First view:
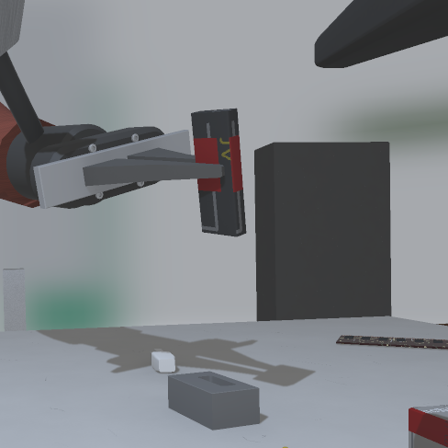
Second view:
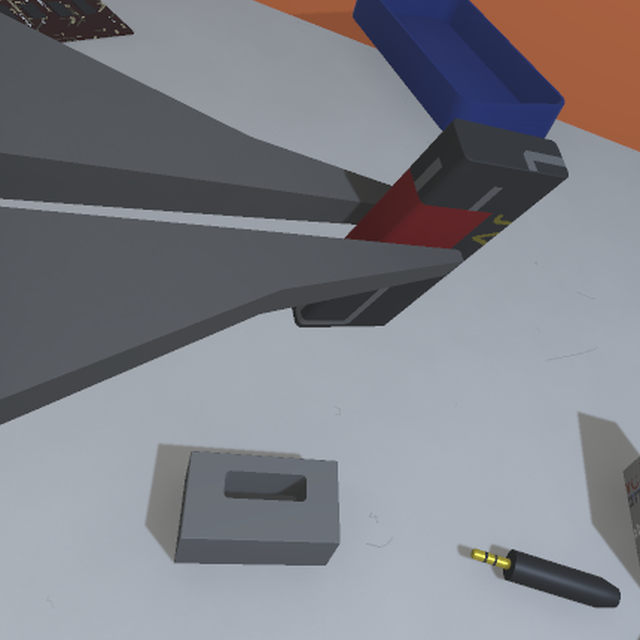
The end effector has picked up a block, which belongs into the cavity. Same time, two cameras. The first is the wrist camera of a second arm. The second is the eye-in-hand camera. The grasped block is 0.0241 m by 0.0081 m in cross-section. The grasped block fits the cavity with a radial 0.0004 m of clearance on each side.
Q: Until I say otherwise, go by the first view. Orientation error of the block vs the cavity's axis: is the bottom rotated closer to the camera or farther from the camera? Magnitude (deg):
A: farther, 17°

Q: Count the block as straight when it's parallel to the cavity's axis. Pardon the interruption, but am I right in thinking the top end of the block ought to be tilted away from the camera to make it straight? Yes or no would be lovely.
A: Yes

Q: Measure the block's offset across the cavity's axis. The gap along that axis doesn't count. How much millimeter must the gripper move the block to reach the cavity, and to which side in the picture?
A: 5.0 mm to the left

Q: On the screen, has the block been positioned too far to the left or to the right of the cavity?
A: It has been positioned too far to the right.

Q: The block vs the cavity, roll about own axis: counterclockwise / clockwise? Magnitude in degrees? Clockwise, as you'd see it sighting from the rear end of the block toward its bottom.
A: counterclockwise, 17°
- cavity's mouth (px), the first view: (216, 380)
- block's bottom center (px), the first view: (223, 232)
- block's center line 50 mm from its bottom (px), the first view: (215, 136)
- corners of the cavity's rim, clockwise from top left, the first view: (197, 377), (211, 375), (237, 384), (222, 386)
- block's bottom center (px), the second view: (339, 311)
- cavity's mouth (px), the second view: (266, 486)
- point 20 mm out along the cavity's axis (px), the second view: (279, 453)
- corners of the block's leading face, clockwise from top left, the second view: (288, 294), (378, 296), (386, 326), (295, 327)
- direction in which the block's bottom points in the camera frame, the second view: [-0.55, 0.44, 0.71]
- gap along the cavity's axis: 77.8 mm
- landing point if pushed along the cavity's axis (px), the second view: (273, 472)
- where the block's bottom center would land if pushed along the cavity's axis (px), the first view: (226, 380)
